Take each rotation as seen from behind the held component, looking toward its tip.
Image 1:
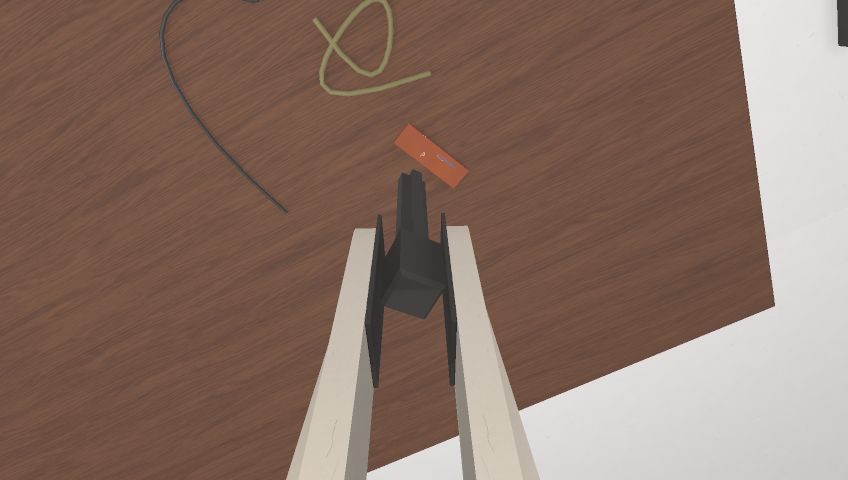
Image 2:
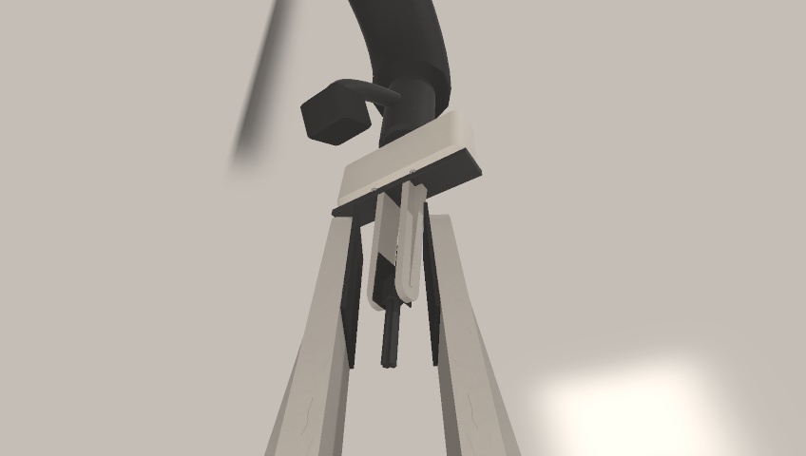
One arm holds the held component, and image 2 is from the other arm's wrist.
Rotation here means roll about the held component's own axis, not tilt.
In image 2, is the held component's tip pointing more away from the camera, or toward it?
Toward
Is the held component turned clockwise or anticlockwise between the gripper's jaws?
Clockwise
